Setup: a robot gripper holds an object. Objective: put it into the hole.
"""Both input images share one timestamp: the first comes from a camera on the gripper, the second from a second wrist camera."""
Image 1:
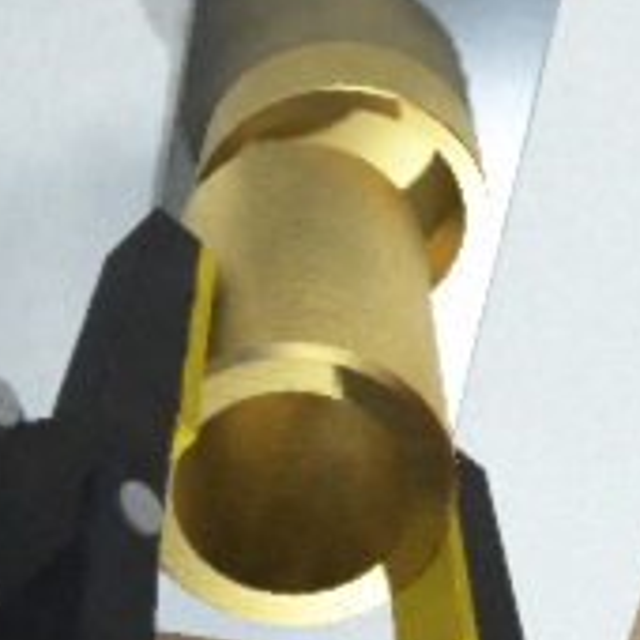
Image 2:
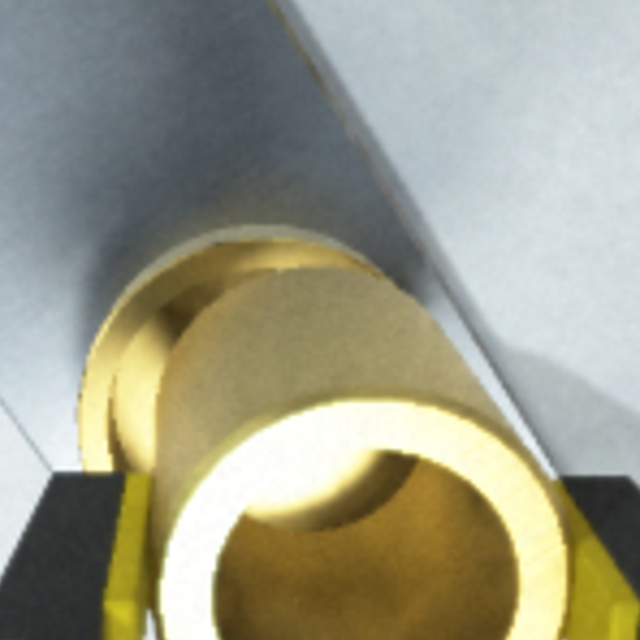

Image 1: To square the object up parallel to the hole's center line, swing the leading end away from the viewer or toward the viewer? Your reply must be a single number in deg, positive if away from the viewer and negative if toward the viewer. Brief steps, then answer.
If it were straight, the object would be seen about 35° from end-on
It's seen about 31° from end-on
Its back end leans 35 - 31 = 4° toward the viewer, so its leading end points away from the viewer
Final answer: -4
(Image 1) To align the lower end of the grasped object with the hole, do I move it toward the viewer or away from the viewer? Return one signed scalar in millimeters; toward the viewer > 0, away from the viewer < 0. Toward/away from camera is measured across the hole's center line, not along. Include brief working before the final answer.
Image 1: leading end at [299, 257], hole at [340, 221]
Image 2: leading end at [312, 424], hole at [265, 429]
Let g be the gap along the axis, d the offset away from image 1's camera, and s the offset to the right in image 1
s ≈ -5.8 mm
In image 1 it looks 5.1 mm out along the axis: 0.55 g + 0.83 d + 0.02 s = 5.1
In image 2 it looks 0.1 mm out along the axis: 0.23 g - 0.81 d + 0.54 s = 0.1
Solving: g = 10.9 mm, d = -0.9 mm
Final answer: -0.9
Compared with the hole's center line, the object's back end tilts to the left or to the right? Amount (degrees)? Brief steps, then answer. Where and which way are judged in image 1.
Leading end at [299, 257]
30 mm back along its center line: [295, 389]
If it were straight, that would be at [289, 406]
The difference has a component of 5.2 px to the right
At about 8.32 px/mm, that's 5.2 / 8.32 = 0.6 mm
Its back end leans asin(0.6 / 30) = 1° that way, so its leading end points to the left
Final answer: right, 1°
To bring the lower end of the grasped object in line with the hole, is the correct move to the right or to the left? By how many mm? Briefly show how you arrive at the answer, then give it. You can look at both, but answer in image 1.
Leading end at [299, 257], hole at [340, 221]
Gap along the axis ≈ 10.9 mm
Pushed straight in, it lands at [302, 214]
Its miss has a component of 38.3 px to the left
Scale that way ≈ 6.65 px/mm
Offset = 38.3 / 6.65 = 5.8 mm
Final answer: right, 5.8 mm
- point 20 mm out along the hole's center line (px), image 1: [339, 305]
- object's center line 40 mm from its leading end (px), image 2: [354, 560]
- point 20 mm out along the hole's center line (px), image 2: [270, 472]
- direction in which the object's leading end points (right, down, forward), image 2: [-0.07, -0.39, 0.92]
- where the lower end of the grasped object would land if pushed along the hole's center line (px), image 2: [307, 404]
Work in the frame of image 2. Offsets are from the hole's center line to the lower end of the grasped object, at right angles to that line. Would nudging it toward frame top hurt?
Yes
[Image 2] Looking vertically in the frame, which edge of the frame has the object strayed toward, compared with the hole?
The top edge
